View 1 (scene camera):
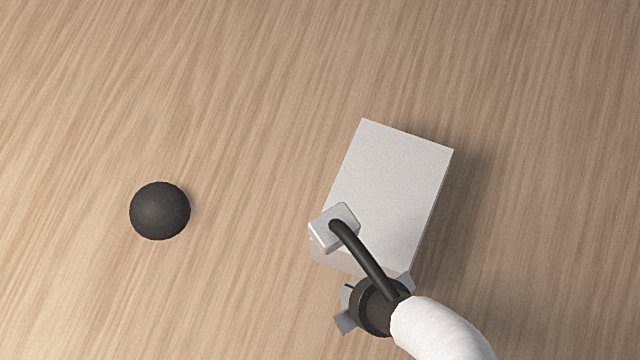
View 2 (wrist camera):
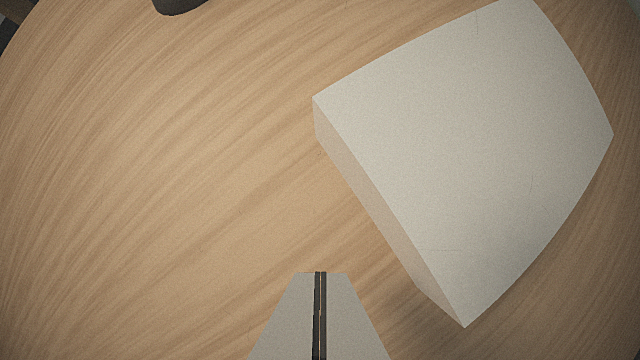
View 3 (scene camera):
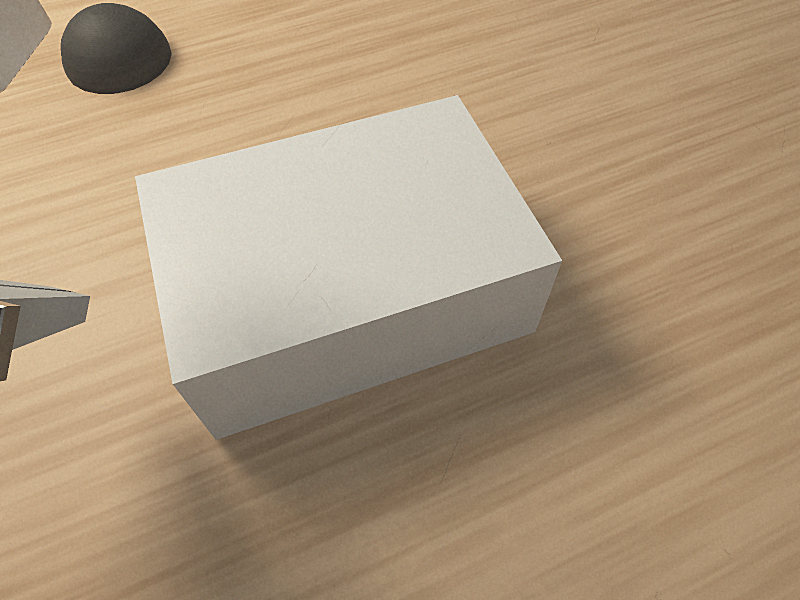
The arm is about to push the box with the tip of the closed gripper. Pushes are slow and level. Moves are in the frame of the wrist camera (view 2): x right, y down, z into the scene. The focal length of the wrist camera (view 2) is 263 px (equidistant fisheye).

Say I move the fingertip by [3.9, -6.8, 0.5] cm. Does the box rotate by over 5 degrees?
Yes.

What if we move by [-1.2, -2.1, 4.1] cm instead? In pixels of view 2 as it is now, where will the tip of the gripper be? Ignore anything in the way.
[295, 209]

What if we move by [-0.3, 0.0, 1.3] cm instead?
[313, 268]

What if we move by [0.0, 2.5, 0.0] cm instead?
[320, 336]
